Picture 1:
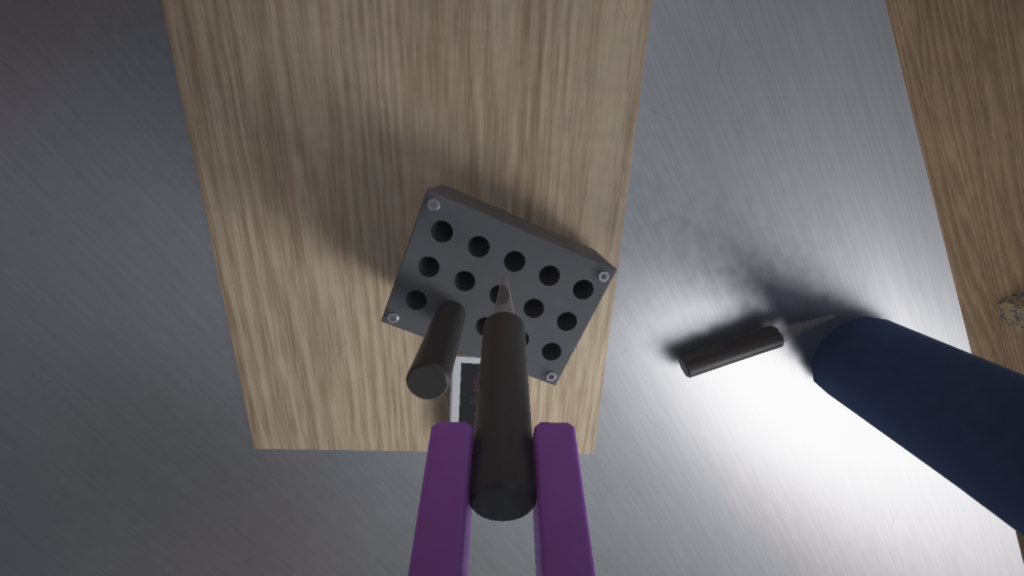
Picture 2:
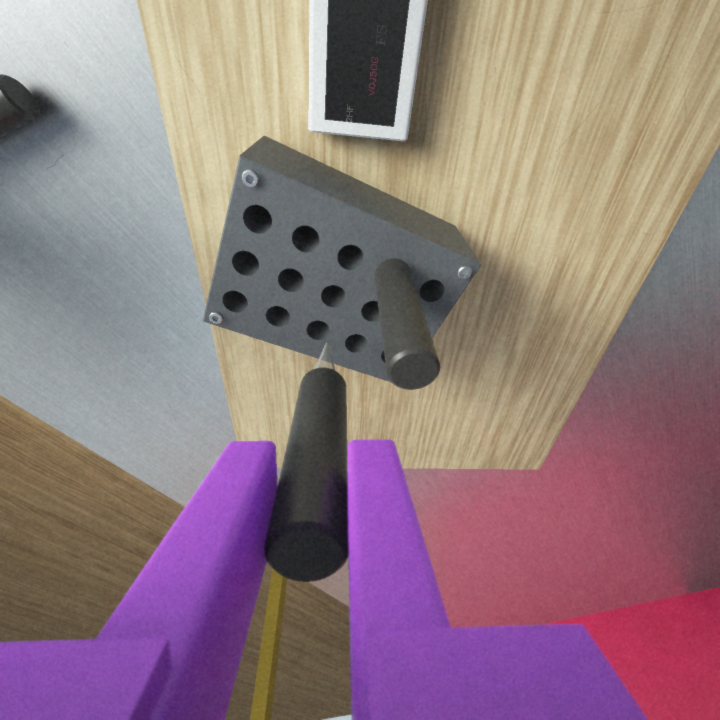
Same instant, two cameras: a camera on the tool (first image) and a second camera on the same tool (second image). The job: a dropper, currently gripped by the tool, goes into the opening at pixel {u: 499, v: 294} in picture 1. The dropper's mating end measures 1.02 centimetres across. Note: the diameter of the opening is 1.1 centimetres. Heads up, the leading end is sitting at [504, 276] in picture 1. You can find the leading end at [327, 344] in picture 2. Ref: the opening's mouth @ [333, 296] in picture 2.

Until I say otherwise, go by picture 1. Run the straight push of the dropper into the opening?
Not yet. Tilt the dropper's rear end 13° nearer to the camera, pivoting on its leading end. Shift the dropper 2.3 mm to the left and 14.8 mm further from the camera. Then slide it straight in.
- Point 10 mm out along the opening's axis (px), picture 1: [499, 301]
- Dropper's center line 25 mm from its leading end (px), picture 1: [504, 306]
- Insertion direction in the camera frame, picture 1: [-0.02, -0.30, 0.95]
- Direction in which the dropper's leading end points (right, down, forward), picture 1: [-0.01, -0.51, 0.86]
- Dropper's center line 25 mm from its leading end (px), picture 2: [325, 369]
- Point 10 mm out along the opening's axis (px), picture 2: [332, 307]
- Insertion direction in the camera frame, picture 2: [-0.03, -0.61, 0.79]
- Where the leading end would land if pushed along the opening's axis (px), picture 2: [329, 324]
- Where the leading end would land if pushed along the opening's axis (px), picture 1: [504, 267]
